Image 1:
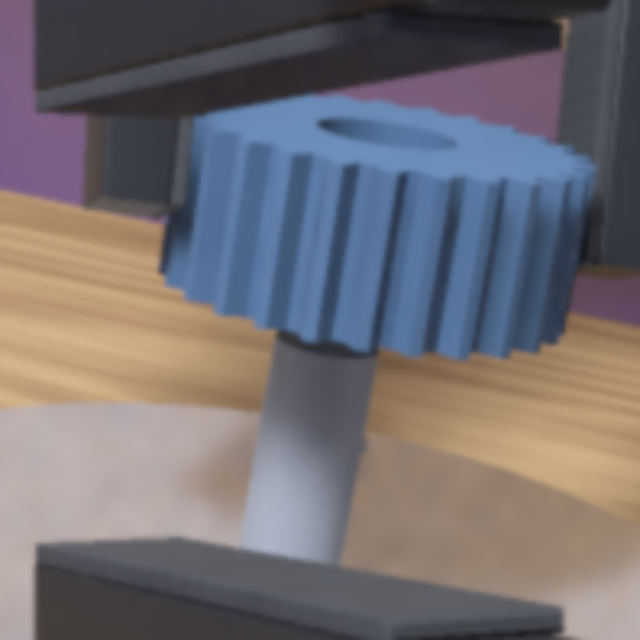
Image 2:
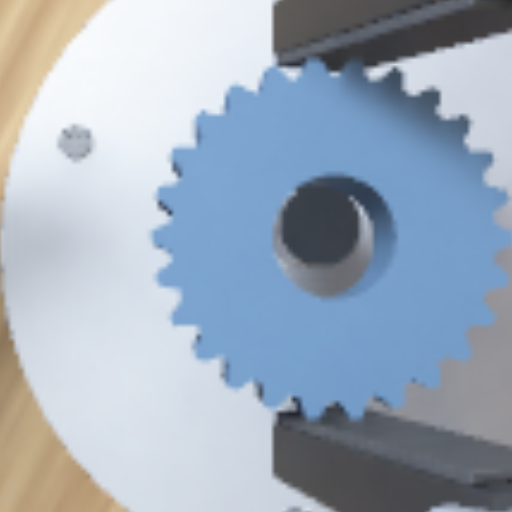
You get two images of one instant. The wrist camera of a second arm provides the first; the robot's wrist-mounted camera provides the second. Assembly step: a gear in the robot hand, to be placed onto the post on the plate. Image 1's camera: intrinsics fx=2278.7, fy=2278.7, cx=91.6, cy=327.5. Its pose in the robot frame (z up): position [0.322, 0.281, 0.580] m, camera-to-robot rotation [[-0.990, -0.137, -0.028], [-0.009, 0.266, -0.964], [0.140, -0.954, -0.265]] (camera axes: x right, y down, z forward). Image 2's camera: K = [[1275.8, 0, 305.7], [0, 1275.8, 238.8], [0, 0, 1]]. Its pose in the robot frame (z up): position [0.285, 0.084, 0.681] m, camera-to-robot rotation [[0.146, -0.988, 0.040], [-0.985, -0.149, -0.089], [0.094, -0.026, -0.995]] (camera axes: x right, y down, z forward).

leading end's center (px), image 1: [359, 297]
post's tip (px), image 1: [327, 342]
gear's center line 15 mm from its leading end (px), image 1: [385, 144]
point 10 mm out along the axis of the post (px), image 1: [344, 242]
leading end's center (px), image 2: [318, 242]
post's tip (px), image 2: [320, 225]
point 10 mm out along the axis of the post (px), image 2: [329, 222]
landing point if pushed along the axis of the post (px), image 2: [314, 243]
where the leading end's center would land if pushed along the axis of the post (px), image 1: [351, 346]
